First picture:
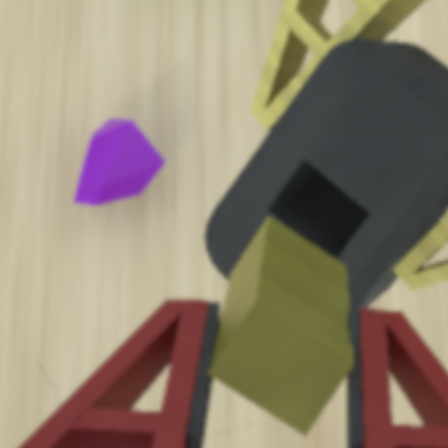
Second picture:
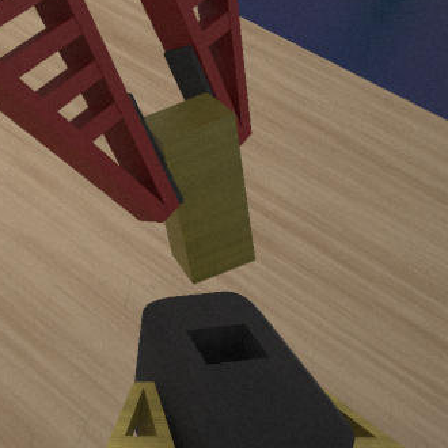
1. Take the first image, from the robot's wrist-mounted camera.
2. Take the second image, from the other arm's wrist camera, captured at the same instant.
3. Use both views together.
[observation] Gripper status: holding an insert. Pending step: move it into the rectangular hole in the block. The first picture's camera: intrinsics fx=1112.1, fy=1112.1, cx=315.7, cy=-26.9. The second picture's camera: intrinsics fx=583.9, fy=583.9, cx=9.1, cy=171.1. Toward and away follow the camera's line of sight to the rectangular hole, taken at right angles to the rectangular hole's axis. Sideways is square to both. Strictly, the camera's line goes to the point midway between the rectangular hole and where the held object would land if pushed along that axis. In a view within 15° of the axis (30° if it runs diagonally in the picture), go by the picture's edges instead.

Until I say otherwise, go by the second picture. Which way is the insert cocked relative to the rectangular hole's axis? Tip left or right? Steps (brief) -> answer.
Tip at (212, 257)
20 mm back along its center line: (193, 156)
If it were straight, that would be at (231, 143)
The difference has a component of 34.3 px left
At about 7.27 px/mm, that's 34.3 / 7.27 = 4.7 mm
Its back end leans asin(4.7 / 20) = 14° that way, so its tip points right
Answer: right

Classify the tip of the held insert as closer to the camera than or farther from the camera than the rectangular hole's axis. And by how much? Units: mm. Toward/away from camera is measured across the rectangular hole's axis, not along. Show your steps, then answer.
The second picture: tip at (212, 257), rectangular hole at (226, 343)
The first picture: tip at (288, 269), rectangular hole at (318, 211)
Let g be the gap along the axis, d the offset away from the second picture's camera, and s the offset to the right in the second picture
s ≈ -4.5 mm
In the second picture it looks 12.5 mm out along the axis: 0.76 g + 0.65 d + 0.02 s = 12.5
In the first picture it looks 5.6 mm out along the axis: 0.31 g + 0.95 d - 0.05 s = 5.6
Solving: g = 16.3 mm, d = 0.3 mm
Answer: 0.3 mm farther

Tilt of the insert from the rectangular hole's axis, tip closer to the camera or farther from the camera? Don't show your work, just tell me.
farther

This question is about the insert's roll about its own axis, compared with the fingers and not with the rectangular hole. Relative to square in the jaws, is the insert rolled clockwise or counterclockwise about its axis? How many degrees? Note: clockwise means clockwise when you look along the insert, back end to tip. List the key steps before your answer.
Across its tip, its midline runs from (182, 269) to (242, 245)
Square in the fingers, that would run from (193, 277) to (230, 238)
So it's rolled about 30° clockwise
Answer: 30° clockwise

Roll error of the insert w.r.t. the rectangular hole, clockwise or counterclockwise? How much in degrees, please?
2° counterclockwise

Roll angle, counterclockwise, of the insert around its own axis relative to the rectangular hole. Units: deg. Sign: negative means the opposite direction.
2

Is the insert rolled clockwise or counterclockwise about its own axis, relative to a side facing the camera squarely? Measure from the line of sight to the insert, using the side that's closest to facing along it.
counterclockwise
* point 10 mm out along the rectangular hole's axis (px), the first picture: (293, 222)
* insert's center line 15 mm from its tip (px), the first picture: (284, 319)
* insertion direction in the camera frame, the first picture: [0.29, 0.08, 0.95]
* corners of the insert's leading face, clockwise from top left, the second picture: (172, 254), (230, 232), (255, 260), (193, 284)
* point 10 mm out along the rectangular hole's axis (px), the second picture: (235, 296)
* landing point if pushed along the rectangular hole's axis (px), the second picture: (199, 335)
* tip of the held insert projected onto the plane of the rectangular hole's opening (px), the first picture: (329, 246)

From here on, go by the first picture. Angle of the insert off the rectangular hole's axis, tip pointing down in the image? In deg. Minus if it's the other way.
-15

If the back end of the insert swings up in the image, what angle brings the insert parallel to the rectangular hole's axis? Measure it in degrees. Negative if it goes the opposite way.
15
